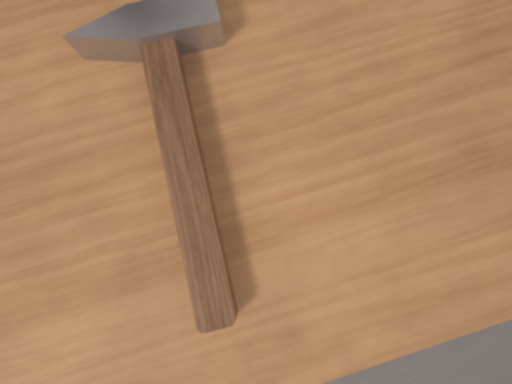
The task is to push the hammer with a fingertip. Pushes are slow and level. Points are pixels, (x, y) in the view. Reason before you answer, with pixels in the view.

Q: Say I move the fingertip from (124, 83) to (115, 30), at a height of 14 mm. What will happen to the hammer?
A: Center of mass: (163, 45)
Looking along the push, its line passes 30 mm left of the center of mass.
Pushing on the left turns it clockwise.
Answer: It slides, and turns clockwise by about 20° (seen from above).
